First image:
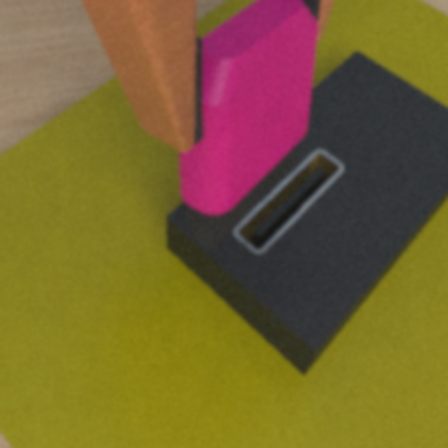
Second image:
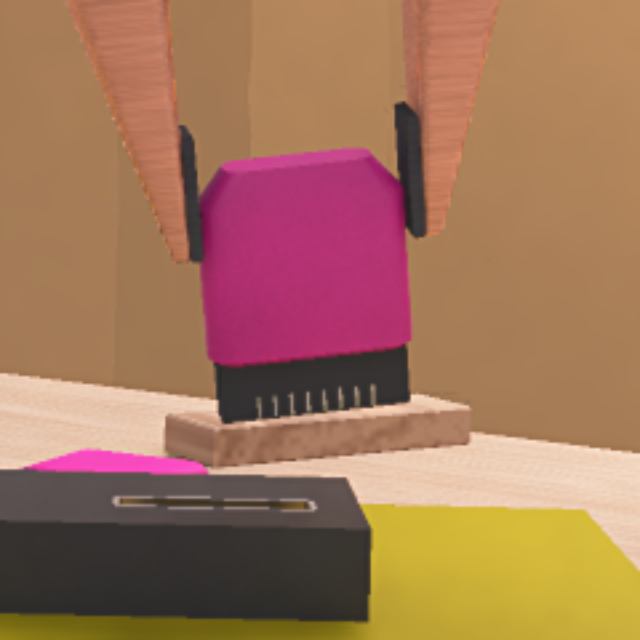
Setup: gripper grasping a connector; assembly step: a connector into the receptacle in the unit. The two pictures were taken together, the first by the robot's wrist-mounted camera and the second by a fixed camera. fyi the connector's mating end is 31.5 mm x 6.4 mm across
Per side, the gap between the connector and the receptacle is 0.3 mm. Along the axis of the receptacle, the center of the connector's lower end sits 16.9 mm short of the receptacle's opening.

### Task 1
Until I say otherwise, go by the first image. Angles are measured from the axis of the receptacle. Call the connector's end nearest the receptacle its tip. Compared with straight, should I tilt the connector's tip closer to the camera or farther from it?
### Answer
Farther from the camera.
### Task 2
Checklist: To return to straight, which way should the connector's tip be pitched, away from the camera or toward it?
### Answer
The tip should be pitched 10.5° away from the camera.
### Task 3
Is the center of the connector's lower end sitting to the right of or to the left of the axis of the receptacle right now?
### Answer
Left
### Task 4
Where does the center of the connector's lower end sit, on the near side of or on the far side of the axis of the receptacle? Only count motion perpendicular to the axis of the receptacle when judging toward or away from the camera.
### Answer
Near side
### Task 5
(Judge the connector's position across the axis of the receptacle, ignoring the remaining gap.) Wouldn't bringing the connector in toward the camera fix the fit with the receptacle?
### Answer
No
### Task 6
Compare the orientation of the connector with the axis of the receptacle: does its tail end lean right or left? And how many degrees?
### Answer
Left, 5.6°
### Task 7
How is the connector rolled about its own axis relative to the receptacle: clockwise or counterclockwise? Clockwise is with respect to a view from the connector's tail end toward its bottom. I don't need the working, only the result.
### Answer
Counterclockwise
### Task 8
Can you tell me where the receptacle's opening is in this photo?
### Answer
[291, 198]
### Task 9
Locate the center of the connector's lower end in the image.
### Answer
[245, 195]
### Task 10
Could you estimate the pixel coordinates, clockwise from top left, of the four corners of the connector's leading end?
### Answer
[185, 234], [274, 148], [298, 160], [211, 251]
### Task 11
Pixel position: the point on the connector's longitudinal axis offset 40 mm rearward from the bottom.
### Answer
[252, 35]
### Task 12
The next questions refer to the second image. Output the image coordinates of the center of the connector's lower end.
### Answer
[313, 407]
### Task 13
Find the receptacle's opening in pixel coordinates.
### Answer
[214, 503]
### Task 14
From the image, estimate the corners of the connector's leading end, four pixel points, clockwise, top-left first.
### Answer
[217, 412], [403, 391], [411, 403], [222, 425]
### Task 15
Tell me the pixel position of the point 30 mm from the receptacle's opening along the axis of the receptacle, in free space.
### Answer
[219, 324]
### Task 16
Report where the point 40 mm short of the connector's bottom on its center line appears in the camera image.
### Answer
[297, 174]
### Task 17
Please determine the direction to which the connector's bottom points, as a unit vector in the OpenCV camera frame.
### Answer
[0.09, 0.97, 0.24]
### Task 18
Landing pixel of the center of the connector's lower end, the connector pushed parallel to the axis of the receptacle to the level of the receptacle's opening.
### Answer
[311, 508]
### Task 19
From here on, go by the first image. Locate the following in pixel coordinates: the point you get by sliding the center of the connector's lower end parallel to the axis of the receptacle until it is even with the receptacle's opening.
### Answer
[239, 234]
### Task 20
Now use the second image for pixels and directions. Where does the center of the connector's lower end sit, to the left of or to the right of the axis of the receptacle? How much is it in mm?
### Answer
Right, 16.0 mm
